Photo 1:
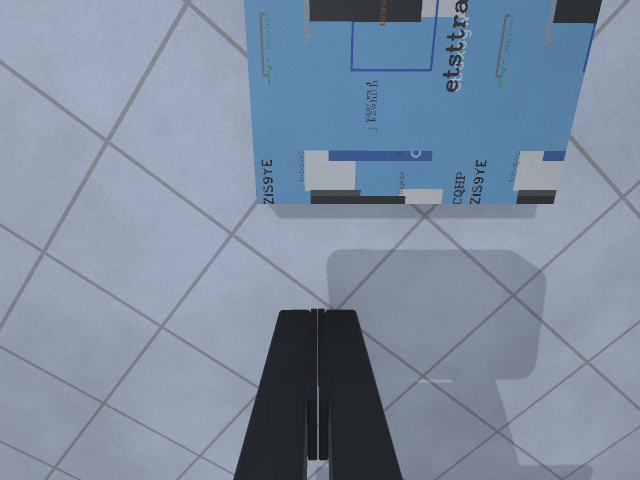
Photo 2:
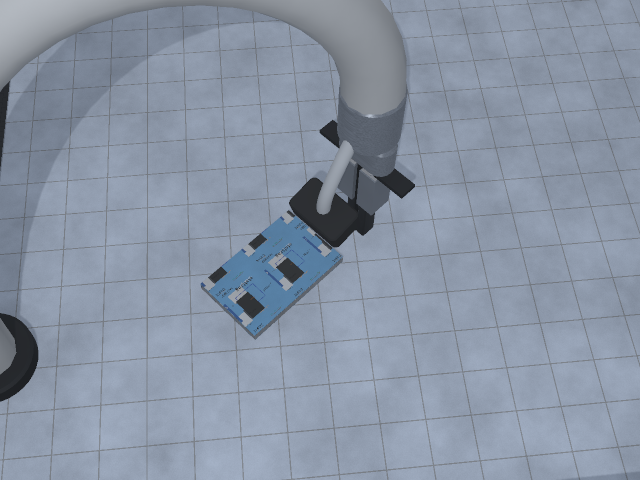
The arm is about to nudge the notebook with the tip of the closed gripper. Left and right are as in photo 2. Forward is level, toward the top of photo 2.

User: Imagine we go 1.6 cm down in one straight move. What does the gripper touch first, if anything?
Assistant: The table
